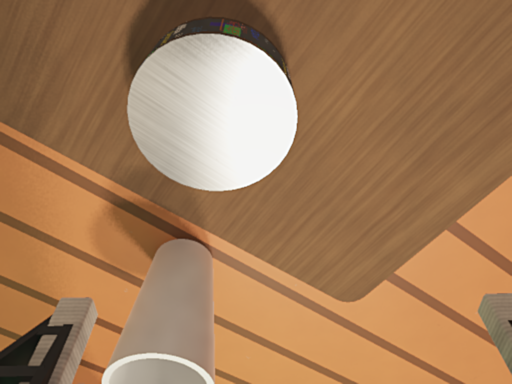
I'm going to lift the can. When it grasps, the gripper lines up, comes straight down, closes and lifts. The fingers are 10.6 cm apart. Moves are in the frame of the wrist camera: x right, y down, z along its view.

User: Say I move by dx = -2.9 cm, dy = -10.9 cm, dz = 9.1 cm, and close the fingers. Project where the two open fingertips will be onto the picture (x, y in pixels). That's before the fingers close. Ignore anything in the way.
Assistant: (104, 32) and (322, 29)

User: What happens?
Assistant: It slips out as the fingers close.
